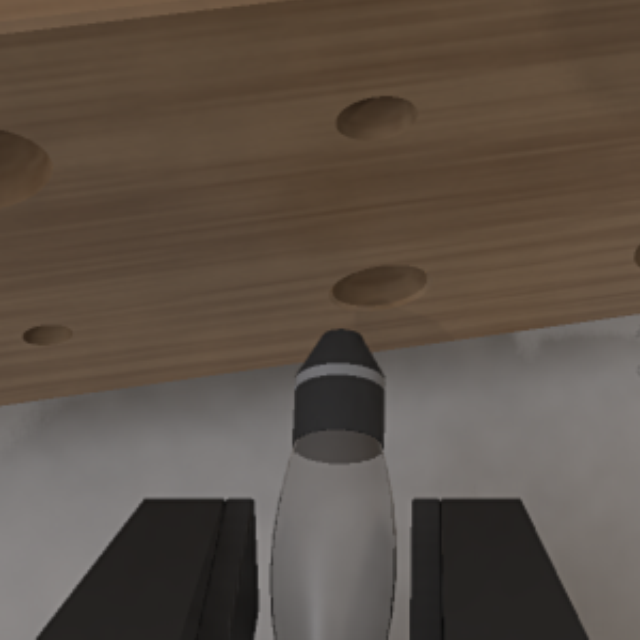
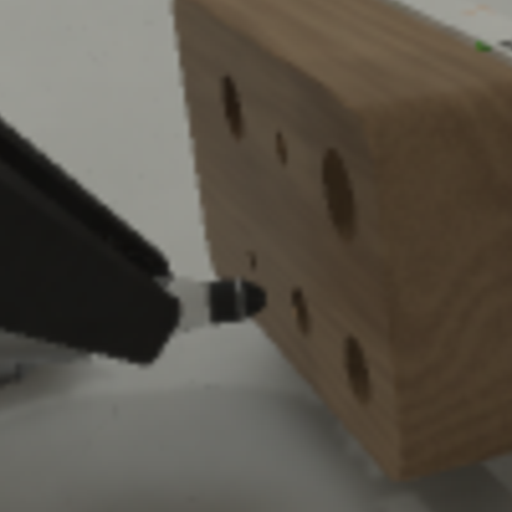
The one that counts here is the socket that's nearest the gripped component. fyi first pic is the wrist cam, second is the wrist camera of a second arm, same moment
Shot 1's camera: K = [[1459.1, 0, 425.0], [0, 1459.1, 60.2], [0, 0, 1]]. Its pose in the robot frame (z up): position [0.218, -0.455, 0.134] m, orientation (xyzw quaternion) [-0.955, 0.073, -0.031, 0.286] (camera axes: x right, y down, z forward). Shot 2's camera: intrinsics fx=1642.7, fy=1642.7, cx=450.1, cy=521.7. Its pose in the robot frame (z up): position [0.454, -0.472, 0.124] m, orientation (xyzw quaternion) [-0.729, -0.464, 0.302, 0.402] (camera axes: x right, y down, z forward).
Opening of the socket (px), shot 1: [380, 288]
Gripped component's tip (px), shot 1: [342, 338]
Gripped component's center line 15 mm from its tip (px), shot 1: [334, 536]
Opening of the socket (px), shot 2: [300, 311]
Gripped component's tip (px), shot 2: [264, 297]
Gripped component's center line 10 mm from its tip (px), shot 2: [200, 304]
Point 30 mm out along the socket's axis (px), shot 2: [110, 353]
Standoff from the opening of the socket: 4.5 mm
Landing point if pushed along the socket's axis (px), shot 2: [292, 291]
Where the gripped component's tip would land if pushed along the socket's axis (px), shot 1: [334, 283]
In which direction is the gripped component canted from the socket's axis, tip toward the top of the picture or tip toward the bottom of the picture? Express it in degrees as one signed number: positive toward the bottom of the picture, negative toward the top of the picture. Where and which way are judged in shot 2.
+6
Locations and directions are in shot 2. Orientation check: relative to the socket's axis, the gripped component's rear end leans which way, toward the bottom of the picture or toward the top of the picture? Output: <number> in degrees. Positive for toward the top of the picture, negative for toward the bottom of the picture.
+6
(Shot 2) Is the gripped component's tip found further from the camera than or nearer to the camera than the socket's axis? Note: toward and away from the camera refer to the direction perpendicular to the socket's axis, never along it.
Further
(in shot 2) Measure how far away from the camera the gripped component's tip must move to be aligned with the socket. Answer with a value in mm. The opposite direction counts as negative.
-2.5
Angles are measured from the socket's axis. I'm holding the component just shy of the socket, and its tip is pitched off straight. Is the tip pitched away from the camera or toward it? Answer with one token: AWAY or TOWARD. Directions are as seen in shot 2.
TOWARD
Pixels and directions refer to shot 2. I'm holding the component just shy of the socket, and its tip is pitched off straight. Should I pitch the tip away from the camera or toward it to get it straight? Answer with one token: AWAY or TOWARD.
AWAY
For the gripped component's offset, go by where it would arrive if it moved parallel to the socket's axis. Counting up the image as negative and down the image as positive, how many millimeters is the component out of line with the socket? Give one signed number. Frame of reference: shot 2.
-3.4 mm
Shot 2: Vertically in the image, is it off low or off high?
High
